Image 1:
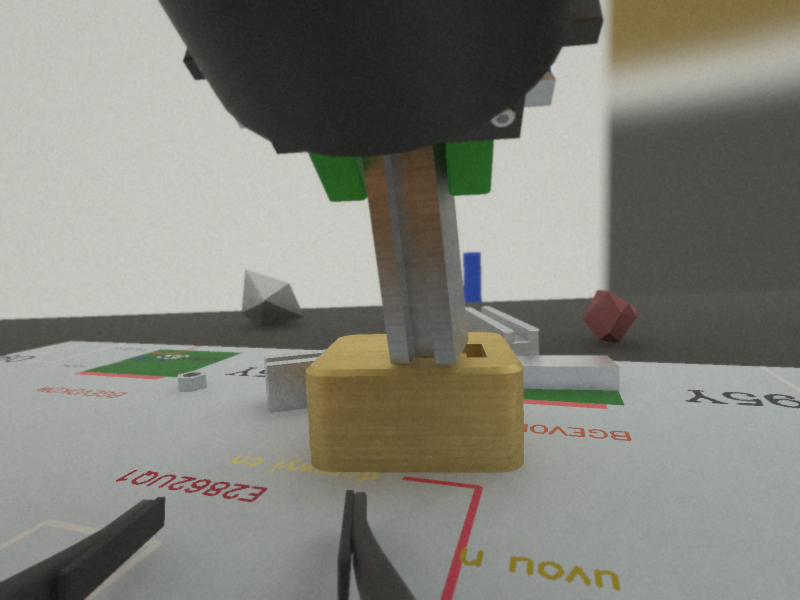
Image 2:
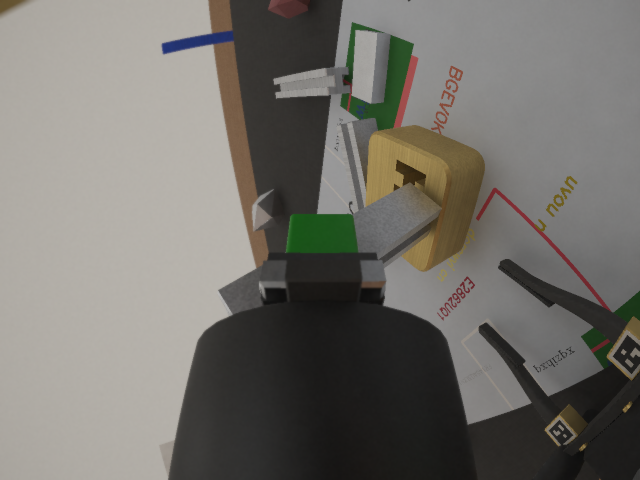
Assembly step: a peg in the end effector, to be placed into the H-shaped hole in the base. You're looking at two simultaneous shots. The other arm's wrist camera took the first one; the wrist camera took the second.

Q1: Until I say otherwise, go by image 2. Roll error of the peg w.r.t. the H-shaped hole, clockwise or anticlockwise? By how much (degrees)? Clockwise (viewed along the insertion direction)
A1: clockwise, 14.5 degrees
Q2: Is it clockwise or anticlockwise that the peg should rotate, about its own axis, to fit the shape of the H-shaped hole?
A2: anticlockwise
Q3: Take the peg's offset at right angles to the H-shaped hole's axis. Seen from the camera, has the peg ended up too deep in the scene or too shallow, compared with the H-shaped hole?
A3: Too shallow
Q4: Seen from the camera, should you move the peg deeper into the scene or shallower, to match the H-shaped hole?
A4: Deeper
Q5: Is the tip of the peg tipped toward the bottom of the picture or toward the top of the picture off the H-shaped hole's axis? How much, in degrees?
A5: up, 7.8 degrees
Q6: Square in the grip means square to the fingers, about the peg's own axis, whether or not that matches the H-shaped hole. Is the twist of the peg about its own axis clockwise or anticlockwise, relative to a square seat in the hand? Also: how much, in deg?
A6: clockwise, 11.1 degrees
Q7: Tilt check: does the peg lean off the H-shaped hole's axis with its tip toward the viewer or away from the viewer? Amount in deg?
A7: away, 2.0 degrees
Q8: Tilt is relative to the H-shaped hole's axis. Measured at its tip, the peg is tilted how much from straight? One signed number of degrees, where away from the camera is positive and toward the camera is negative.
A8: +2.0°
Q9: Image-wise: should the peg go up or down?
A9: Up
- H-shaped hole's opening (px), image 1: (453, 350)
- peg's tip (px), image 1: (431, 353)
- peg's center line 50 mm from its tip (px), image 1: (412, 193)
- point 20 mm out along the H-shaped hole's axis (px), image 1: (452, 292)
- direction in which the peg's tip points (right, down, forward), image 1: [0.13, 0.97, 0.22]
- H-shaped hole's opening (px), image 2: (408, 185)
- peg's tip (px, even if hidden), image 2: (420, 208)
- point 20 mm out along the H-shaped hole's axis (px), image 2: (378, 195)
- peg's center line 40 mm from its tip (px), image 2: (362, 246)
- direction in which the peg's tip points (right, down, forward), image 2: [0.79, -0.45, 0.41]
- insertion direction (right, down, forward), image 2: [0.86, -0.33, 0.39]
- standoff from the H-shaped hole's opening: 1.9 mm
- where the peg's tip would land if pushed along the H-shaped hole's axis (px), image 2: (422, 207)
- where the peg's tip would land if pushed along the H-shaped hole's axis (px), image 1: (431, 359)
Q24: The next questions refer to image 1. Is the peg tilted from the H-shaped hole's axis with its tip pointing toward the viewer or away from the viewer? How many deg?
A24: away, 6.6 degrees
